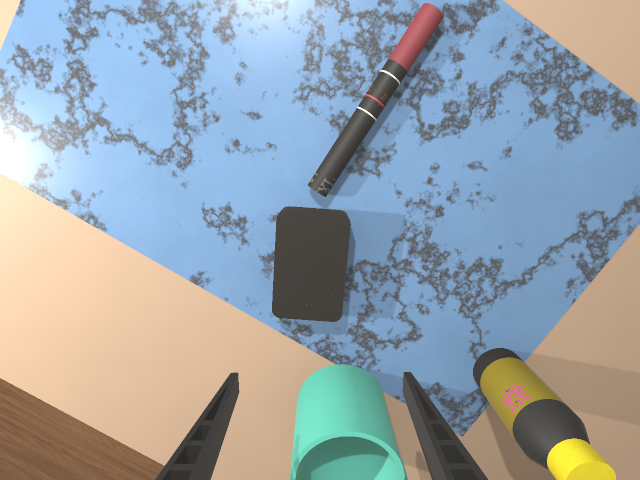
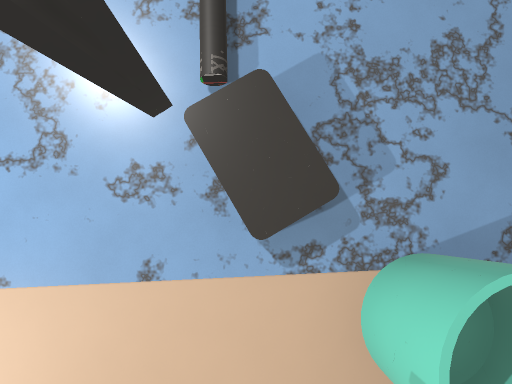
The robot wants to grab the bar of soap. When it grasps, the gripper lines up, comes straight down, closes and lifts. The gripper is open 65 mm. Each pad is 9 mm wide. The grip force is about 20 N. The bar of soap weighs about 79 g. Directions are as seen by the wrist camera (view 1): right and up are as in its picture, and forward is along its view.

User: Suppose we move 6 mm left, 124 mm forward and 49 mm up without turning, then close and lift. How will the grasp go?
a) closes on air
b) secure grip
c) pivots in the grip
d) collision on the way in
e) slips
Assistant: b
